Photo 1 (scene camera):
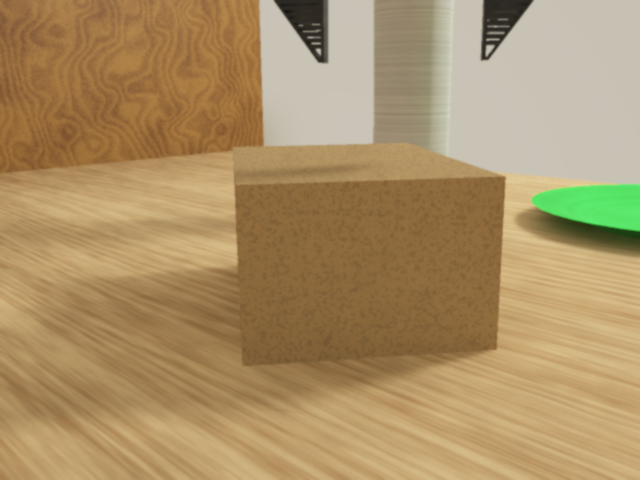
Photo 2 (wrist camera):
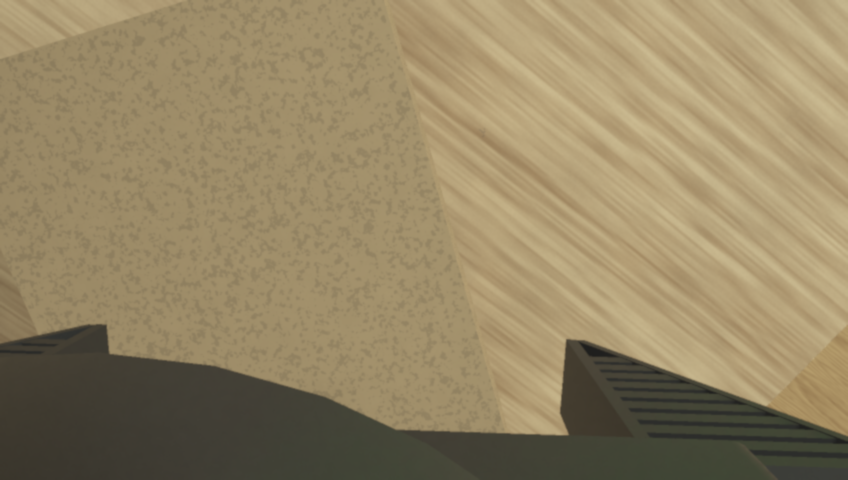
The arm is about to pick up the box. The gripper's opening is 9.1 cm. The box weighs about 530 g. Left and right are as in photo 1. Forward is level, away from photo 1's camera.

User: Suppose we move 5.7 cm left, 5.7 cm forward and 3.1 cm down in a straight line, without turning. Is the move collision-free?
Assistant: Yes
